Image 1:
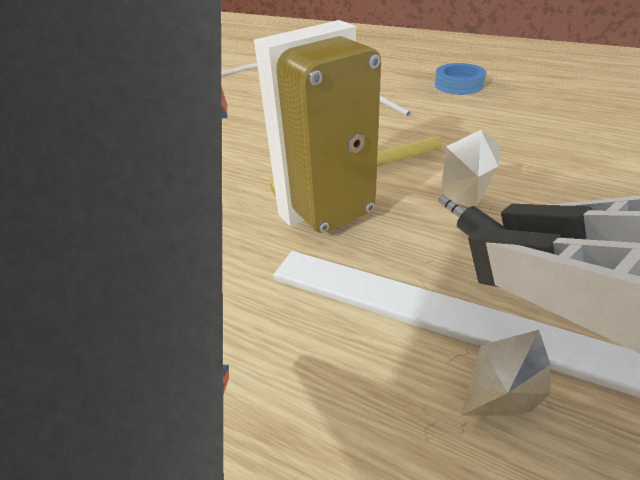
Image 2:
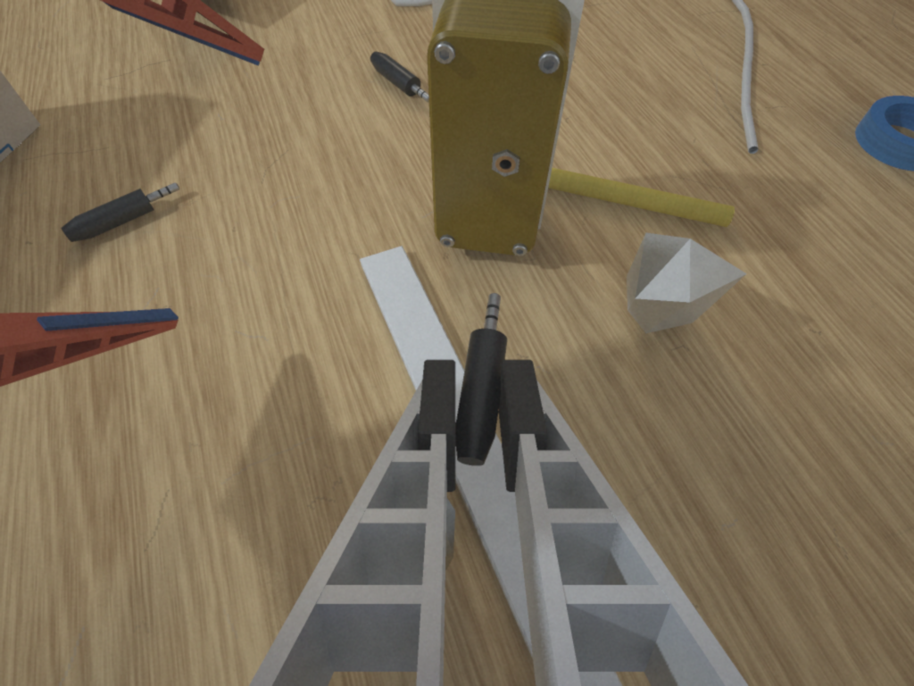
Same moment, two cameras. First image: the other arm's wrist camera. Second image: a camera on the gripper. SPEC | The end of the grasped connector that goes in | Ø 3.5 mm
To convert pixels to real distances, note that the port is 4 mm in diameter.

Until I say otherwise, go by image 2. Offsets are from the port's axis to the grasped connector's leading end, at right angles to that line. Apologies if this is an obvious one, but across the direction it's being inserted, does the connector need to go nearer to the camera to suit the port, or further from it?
nearer
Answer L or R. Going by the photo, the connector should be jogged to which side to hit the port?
L
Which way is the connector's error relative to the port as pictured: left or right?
Right
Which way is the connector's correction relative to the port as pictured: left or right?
Left
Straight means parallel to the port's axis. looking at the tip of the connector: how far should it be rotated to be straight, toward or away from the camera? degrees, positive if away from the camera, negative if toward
+3°
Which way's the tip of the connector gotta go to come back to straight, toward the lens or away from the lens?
Away
